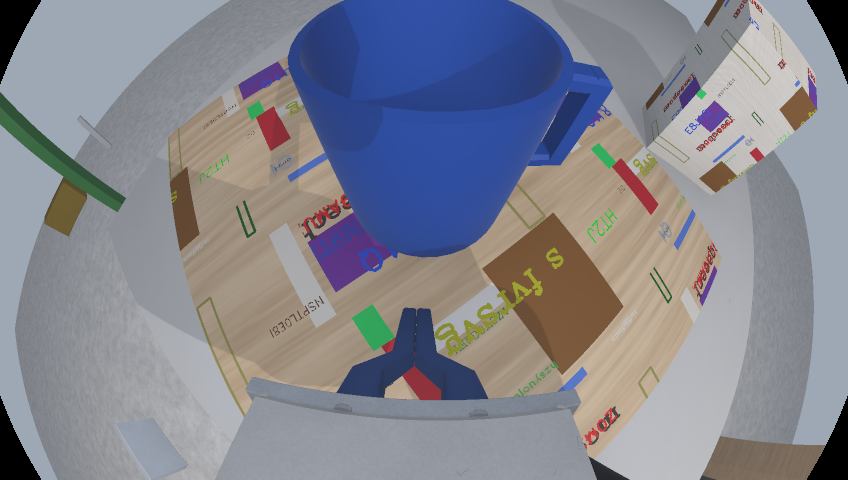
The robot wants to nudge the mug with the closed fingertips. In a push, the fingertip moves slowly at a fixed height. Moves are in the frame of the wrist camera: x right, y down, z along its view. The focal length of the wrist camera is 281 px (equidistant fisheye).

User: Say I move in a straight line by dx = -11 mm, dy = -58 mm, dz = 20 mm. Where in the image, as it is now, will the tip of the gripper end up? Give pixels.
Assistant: (394, 187)

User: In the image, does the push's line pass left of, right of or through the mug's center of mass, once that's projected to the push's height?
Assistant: Left of it

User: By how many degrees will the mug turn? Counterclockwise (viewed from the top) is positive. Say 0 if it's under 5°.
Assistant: -22
